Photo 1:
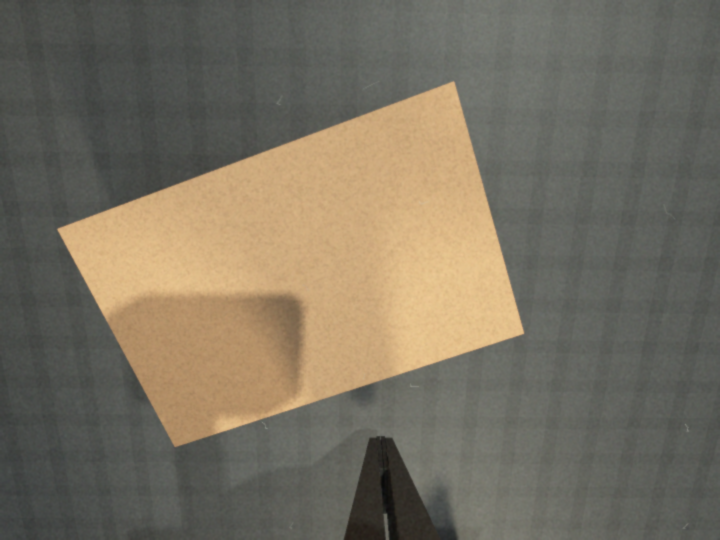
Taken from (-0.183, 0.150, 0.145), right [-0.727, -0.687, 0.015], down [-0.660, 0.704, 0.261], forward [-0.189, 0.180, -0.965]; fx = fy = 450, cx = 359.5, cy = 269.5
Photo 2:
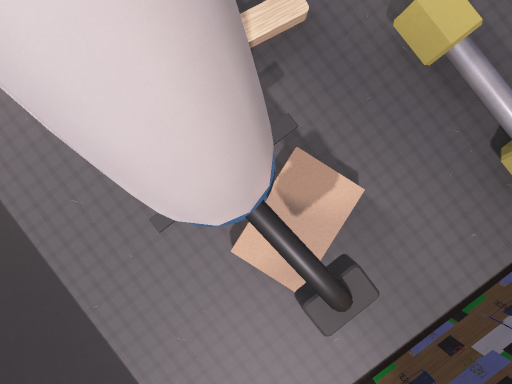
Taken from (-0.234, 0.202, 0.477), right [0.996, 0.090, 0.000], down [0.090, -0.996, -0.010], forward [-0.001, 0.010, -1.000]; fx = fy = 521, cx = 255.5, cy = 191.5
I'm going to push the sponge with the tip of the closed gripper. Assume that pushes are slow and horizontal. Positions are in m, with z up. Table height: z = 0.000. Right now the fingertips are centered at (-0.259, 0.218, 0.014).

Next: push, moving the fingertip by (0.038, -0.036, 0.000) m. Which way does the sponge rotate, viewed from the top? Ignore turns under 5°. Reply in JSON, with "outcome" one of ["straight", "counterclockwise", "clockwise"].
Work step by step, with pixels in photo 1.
The push goes from (380, 456) to (373, 312).
In photo 1, it goes mostly up.
The center of mass is at (305, 268).
The push's line passes right of the center of mass.
Pushing up, right of the center of mass, turns it counterclockwise.
Answer: {"outcome": "counterclockwise"}

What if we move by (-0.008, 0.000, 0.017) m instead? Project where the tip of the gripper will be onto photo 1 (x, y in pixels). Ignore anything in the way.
(401, 508)

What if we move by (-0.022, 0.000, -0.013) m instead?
(419, 466)

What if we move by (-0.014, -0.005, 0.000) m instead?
(421, 471)

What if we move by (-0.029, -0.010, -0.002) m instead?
(457, 482)

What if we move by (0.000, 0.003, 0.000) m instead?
(373, 462)
